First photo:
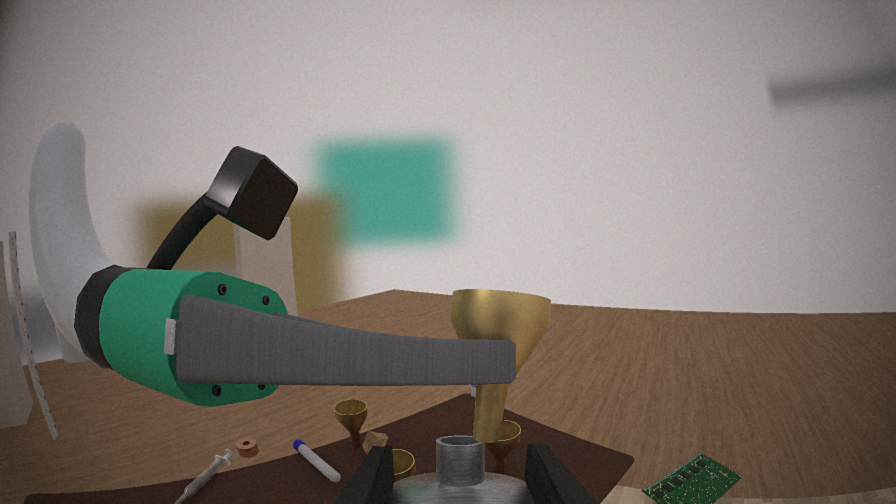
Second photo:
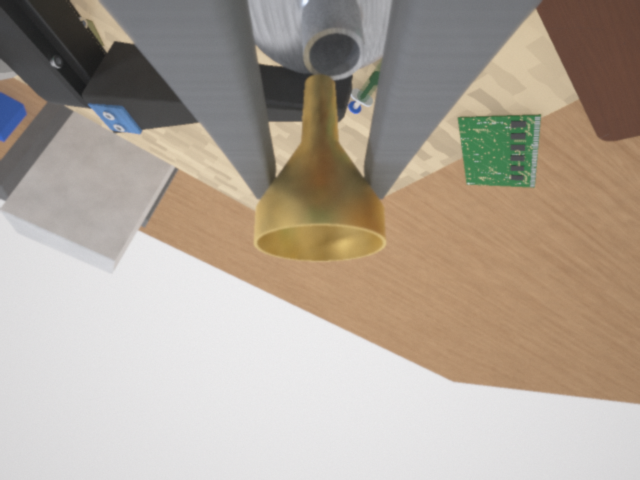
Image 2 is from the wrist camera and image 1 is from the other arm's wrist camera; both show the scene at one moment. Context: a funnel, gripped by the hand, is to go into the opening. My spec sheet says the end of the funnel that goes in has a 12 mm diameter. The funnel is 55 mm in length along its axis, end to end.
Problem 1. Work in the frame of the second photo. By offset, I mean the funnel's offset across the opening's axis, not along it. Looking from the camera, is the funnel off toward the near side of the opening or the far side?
Far side
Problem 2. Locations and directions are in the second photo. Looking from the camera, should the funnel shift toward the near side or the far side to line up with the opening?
Near side
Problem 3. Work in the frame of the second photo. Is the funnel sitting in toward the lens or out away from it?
out
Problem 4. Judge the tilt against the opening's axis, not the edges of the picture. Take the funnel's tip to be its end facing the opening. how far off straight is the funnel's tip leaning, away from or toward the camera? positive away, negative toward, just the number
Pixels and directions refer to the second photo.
-7°
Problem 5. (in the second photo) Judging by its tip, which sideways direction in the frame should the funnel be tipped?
Left
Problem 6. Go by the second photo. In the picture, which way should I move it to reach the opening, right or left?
right
